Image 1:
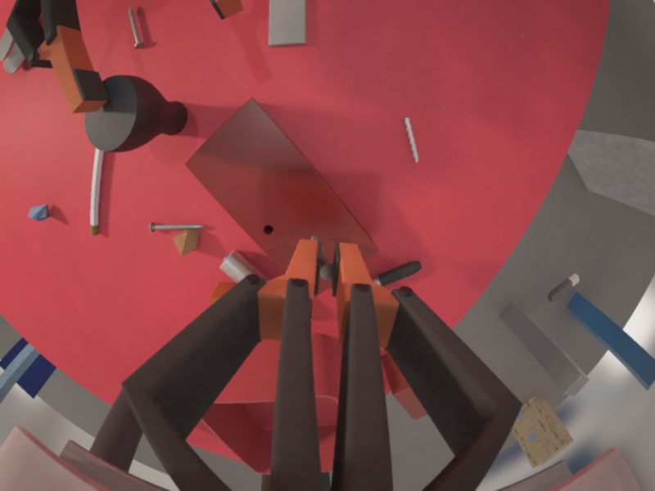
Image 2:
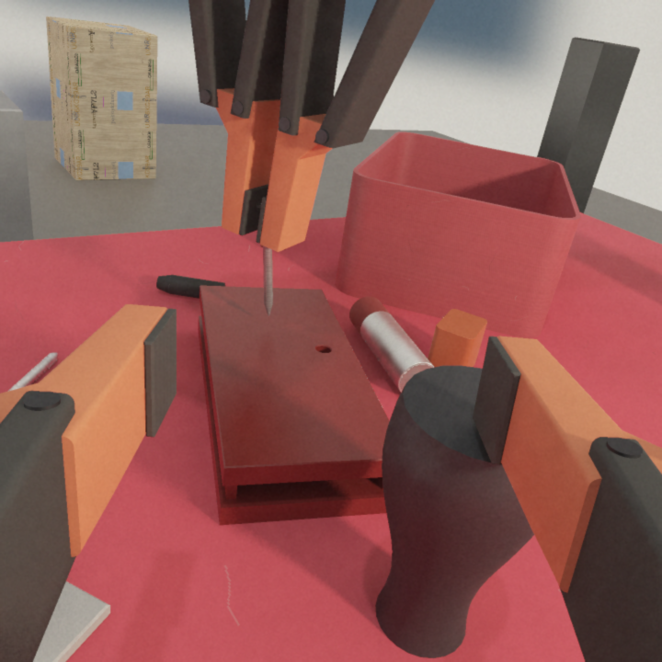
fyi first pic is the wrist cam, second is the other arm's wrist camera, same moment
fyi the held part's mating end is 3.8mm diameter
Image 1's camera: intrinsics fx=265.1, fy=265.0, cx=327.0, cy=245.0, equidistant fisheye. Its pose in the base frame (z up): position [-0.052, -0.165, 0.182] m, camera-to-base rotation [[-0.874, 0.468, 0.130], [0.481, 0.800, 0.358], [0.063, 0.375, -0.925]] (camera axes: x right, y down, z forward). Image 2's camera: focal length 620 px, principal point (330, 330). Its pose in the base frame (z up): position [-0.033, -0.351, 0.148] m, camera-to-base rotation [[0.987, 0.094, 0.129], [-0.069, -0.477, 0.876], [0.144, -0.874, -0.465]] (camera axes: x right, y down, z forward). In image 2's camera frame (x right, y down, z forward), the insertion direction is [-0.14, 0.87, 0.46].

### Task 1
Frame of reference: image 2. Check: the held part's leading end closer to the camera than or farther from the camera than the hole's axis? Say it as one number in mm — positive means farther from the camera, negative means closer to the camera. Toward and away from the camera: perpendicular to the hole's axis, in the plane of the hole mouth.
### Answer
14
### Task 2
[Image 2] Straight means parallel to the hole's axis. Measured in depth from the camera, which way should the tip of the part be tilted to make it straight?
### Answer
Away from the camera
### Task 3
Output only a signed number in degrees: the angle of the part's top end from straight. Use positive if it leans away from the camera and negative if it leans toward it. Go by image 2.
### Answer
4
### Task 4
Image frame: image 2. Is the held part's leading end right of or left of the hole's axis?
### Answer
Left
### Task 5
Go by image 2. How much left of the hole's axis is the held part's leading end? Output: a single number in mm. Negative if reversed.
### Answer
24
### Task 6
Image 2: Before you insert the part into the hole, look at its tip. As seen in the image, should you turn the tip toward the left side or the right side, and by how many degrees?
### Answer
The left side, 7 degrees
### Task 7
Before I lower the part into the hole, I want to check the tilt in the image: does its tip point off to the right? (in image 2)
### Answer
Yes
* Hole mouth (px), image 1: (268, 230)
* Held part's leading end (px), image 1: (312, 235)
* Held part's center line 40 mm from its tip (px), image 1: (325, 264)
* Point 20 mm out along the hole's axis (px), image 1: (263, 241)
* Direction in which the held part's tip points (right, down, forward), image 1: [-0.20, -0.38, 0.90]
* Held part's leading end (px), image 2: (268, 315)
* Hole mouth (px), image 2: (323, 348)
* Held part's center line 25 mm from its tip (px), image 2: (267, 258)
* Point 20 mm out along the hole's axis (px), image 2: (330, 305)
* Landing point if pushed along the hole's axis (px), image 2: (267, 325)
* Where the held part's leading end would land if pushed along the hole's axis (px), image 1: (312, 232)
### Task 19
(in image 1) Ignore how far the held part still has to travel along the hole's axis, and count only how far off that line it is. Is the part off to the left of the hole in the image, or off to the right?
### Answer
It's off to the right.
